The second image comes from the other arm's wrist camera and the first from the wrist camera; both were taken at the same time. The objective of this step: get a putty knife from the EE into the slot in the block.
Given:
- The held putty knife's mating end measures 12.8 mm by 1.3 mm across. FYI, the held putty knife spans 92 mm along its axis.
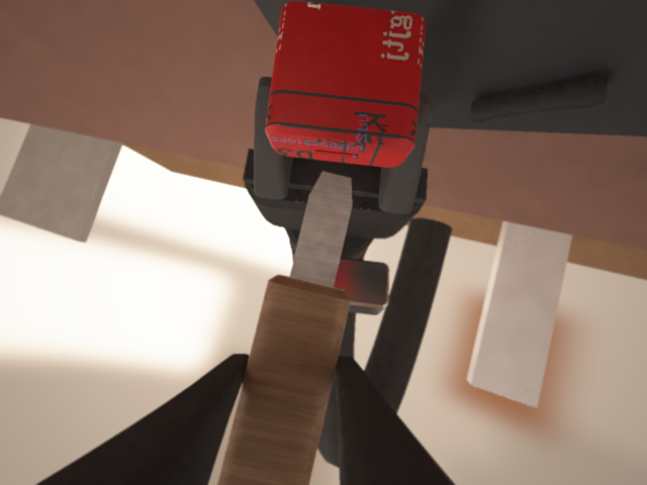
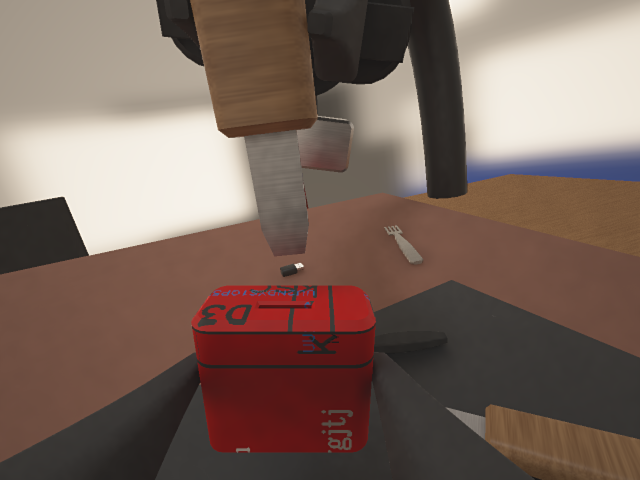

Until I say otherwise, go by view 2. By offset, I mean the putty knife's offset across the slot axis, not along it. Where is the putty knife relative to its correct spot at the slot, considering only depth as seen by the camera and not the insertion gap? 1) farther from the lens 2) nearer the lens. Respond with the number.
1
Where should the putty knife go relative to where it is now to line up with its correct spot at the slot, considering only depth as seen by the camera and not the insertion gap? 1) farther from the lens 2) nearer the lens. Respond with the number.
2
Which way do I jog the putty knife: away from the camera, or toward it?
toward
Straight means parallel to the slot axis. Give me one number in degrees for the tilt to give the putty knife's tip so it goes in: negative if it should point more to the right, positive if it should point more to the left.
+6.6°
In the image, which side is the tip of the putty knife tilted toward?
Right
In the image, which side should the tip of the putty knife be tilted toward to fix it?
Left
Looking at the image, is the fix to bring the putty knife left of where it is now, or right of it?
The fix is to bring it left.
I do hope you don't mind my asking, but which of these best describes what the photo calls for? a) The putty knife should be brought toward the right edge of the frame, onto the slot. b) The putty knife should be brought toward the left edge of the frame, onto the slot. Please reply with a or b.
b
